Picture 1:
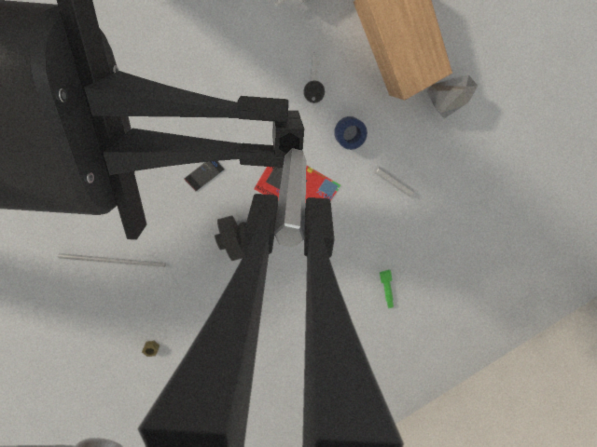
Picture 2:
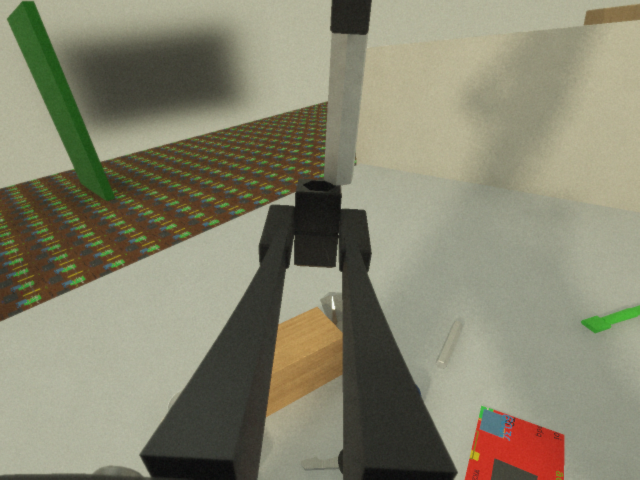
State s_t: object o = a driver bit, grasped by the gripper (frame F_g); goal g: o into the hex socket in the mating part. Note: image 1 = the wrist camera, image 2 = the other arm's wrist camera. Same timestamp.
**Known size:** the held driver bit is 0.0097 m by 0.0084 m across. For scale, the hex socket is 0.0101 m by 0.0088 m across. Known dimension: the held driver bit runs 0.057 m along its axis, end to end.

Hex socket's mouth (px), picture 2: [319, 185]
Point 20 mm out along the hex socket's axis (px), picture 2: [322, 116]
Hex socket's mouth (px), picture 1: [289, 143]
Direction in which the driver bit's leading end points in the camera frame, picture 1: [0.03, -0.58, 0.82]
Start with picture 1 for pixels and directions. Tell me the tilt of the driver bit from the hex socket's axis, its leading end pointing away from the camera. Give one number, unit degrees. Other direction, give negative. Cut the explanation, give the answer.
2
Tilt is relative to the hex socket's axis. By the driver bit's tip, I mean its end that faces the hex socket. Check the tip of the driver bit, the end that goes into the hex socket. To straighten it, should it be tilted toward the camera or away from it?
Toward the camera
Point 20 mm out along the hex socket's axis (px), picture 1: [293, 164]
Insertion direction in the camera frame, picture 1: [-0.11, -0.59, 0.80]
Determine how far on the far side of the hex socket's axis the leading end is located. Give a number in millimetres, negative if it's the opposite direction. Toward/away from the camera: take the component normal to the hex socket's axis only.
6.3
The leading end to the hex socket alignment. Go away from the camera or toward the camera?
Toward
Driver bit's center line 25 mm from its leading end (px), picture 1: [293, 185]
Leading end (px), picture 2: [338, 179]
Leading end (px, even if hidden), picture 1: [295, 157]
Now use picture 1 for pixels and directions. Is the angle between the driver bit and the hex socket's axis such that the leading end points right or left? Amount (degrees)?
Right, 7°
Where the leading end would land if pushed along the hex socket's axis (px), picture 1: [295, 156]
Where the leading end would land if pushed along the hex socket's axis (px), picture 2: [338, 183]
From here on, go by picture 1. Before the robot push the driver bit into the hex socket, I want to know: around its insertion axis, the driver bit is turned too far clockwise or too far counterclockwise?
Too far counterclockwise
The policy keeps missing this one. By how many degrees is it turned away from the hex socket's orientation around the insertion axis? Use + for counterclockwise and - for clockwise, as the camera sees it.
21°
